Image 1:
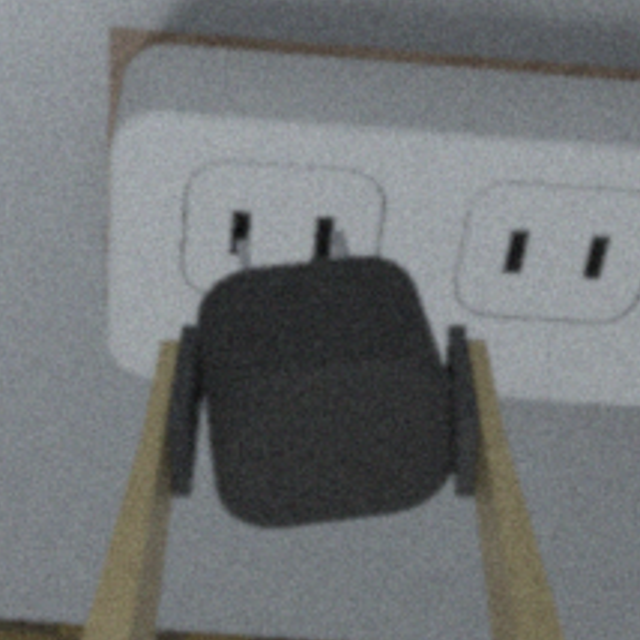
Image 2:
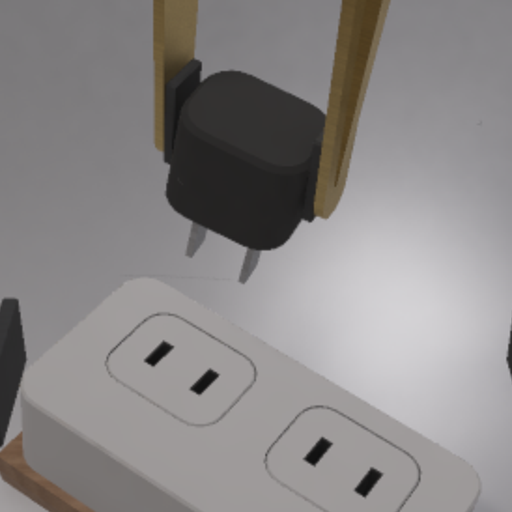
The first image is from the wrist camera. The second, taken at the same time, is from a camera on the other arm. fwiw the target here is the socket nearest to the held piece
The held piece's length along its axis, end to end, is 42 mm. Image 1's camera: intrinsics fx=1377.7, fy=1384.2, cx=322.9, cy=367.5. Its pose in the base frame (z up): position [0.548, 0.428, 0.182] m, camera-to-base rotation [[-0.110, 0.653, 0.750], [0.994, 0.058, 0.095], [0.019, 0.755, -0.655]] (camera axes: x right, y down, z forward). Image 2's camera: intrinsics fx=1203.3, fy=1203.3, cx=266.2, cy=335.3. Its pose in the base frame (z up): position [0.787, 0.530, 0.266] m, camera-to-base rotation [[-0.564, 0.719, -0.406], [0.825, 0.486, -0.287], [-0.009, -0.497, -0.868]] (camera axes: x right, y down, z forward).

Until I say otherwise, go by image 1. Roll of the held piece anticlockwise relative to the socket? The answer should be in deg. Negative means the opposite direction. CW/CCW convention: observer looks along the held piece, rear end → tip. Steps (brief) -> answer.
Across its tip, its midline runs from (237, 260) to (343, 247)
Matched to the socket, that would run from (237, 253) to (343, 255)
So it's rolled about 9° anticlockwise
Final answer: 9
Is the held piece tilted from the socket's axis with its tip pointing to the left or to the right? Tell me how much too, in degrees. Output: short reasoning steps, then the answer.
Tip at (291, 254)
30 mm back along its center line: (321, 389)
If it were straight, that would be at (297, 387)
The difference has a component of 23.9 px to the right
At about 8.67 px/mm, that's 23.9 / 8.67 = 2.8 mm
Its rear end leans asin(2.8 / 30) = 5° that way, so its tip points to the left
Final answer: Left, 5 deg
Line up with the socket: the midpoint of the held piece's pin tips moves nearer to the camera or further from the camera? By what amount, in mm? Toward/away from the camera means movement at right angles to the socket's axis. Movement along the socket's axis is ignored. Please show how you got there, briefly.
Image 1: tip at (291, 254), socket at (282, 236)
Image 2: tip at (220, 261), socket at (181, 367)
Let g be the gap along the axis, d the offset away from image 1's camera, and s the offset to the right in image 1
s ≈ 1.1 mm
In image 1 it looks 2.4 mm out along the axis: 0.5 g + 0.87 d = 2.4
In image 2 it looks 23.4 mm out along the axis: 0.64 g - 0.7 d - 0.32 s = 23.4
Solving: g = 24.6 mm, d = -11.4 mm
Final answer: Further, 11.4 mm
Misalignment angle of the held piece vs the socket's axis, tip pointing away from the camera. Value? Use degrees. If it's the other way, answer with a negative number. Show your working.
If it were straight, the held piece would be seen about 31° from end-on
It's seen about 32° from end-on
Its rear end leans 32 - 31 = 1° further from the camera, so its tip points nearer to the camera
Final answer: -1
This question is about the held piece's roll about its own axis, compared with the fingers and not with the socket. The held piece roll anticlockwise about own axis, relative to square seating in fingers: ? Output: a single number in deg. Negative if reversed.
3
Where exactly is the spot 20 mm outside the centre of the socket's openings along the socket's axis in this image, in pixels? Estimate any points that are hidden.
(285, 308)
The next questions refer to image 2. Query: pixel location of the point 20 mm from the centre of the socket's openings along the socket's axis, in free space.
(188, 307)
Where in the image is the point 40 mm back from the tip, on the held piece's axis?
(256, 123)
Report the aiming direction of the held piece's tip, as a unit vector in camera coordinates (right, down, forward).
[-0.20, 0.60, 0.77]
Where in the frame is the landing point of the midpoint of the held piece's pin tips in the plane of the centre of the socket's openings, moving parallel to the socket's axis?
(210, 337)
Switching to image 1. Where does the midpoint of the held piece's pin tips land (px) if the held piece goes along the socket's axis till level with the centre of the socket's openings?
(286, 168)
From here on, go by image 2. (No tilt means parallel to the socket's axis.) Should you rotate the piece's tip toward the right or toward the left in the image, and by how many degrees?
Toward the right, 4°
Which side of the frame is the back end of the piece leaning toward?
Right
